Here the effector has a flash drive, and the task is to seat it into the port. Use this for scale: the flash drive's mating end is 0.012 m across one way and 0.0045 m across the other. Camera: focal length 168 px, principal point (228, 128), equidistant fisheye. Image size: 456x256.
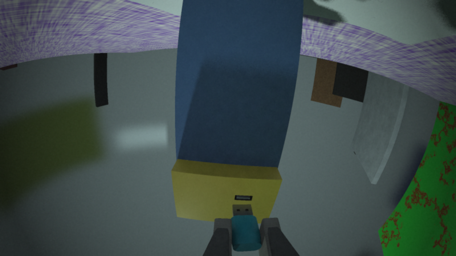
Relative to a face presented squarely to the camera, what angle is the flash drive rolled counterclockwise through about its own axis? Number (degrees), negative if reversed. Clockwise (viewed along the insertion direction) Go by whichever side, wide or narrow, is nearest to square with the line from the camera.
-10

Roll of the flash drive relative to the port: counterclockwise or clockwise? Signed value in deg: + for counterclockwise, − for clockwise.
3

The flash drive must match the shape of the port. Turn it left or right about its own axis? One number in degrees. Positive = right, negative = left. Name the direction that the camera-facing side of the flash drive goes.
3

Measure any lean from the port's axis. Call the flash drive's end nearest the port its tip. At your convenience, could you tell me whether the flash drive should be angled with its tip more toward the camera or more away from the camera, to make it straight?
Toward

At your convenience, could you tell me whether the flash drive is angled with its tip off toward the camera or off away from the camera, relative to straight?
Away

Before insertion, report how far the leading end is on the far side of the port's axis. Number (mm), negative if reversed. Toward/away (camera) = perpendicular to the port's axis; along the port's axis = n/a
-2.6

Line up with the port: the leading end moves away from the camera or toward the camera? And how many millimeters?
2.6 mm away

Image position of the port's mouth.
(243, 197)

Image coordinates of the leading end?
(241, 206)

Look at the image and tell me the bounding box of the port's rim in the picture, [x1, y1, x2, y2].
[234, 194, 252, 200]

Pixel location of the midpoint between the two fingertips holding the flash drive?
(245, 229)

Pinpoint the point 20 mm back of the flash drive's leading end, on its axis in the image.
(244, 229)

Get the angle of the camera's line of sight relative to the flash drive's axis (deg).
42

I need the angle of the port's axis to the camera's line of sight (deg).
44

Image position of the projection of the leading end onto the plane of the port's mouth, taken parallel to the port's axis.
(240, 195)

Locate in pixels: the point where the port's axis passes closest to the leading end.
(244, 209)

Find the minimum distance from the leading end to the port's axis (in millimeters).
3.2
